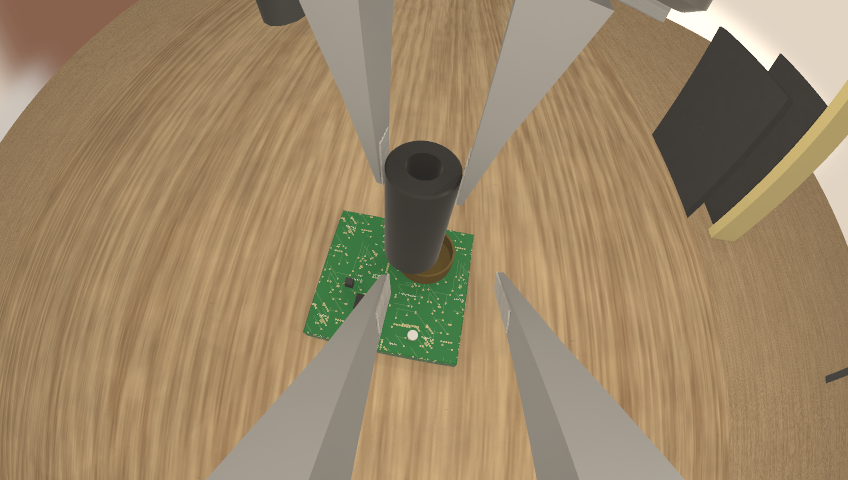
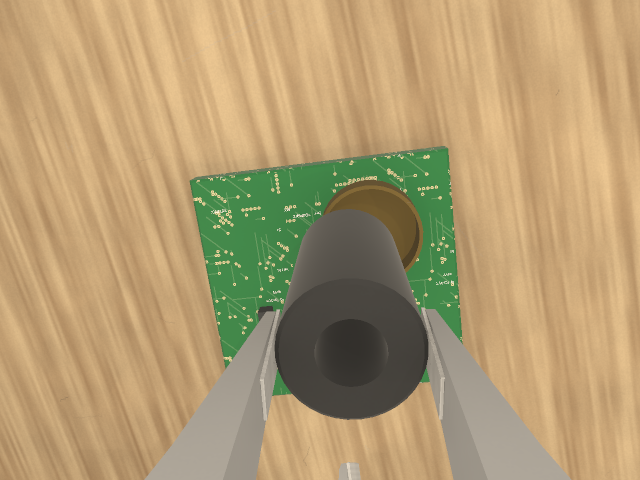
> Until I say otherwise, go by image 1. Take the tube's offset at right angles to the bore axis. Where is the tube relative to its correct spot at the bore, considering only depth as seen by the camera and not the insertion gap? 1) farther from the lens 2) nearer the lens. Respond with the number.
2
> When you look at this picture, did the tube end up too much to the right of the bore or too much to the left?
left
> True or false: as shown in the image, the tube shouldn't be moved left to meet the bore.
True
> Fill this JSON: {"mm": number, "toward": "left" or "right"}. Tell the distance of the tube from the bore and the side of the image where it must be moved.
{"mm": 10, "toward": "right"}
